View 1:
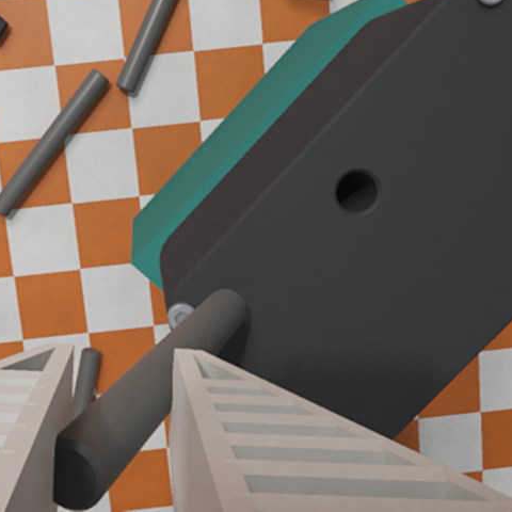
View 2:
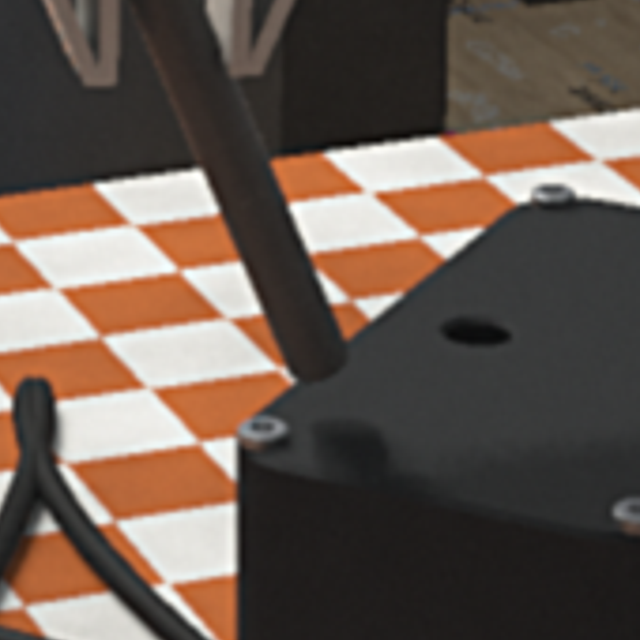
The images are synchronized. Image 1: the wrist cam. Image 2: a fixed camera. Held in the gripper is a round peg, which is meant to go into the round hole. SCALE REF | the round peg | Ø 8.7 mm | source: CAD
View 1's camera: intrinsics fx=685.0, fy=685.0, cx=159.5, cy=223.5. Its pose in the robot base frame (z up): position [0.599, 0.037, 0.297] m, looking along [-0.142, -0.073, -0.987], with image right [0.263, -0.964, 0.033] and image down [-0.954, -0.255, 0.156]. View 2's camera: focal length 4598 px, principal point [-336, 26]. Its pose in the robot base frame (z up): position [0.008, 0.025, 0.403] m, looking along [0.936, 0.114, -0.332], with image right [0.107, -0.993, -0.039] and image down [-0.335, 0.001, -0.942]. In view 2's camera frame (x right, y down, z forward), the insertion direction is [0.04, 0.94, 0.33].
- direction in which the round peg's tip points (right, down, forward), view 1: [0.33, -0.14, 0.93]
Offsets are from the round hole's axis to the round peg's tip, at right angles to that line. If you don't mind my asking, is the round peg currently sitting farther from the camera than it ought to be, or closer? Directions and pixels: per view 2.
closer
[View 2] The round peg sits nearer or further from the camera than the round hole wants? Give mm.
Nearer, 31.4 mm.
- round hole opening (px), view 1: [357, 192]
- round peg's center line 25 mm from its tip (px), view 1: [192, 344]
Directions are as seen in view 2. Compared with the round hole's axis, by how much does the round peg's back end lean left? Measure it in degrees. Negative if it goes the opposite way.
+20
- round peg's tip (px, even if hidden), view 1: [226, 308]
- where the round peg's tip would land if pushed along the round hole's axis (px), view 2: [320, 421]
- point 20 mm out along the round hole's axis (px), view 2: [481, 195]
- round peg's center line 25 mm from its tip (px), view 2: [254, 208]
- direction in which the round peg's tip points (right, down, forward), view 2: [0.40, 0.85, 0.36]
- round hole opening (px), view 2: [478, 330]
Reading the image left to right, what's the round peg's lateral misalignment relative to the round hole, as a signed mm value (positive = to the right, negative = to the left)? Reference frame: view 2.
-20.7 mm
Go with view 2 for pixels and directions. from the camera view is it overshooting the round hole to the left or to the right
to the left
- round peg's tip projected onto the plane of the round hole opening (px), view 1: [222, 298]
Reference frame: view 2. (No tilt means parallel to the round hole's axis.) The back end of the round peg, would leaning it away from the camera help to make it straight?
Yes
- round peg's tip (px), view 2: [321, 366]
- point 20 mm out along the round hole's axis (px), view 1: [391, 204]
